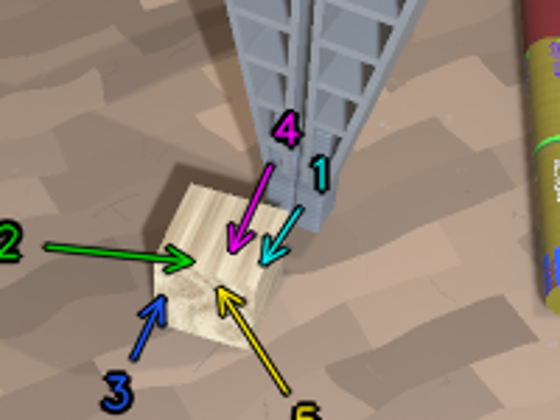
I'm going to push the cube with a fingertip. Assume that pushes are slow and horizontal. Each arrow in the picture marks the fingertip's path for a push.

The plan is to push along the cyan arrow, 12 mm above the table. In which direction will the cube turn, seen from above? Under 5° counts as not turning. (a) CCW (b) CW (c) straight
b
